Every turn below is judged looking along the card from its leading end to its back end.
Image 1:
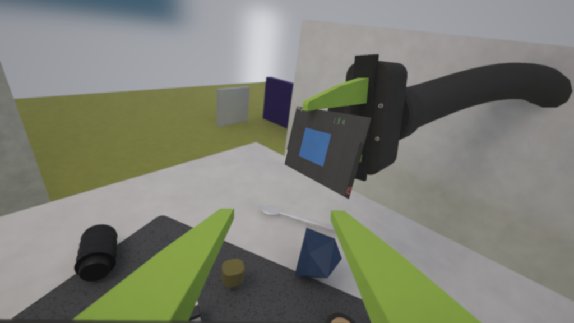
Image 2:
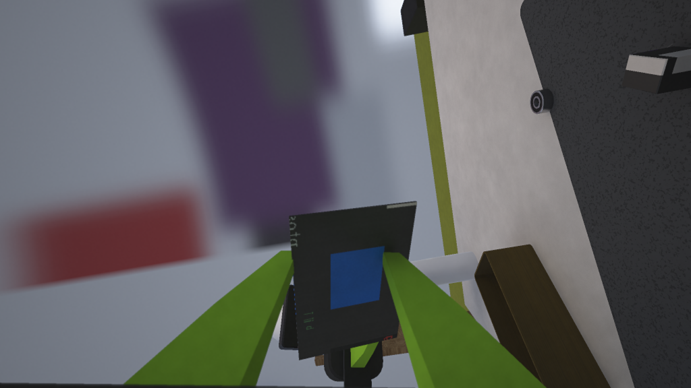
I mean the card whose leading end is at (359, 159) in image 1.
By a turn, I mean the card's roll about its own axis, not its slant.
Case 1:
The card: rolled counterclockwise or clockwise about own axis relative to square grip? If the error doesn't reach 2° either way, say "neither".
clockwise
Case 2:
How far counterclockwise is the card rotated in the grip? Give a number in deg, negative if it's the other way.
-15
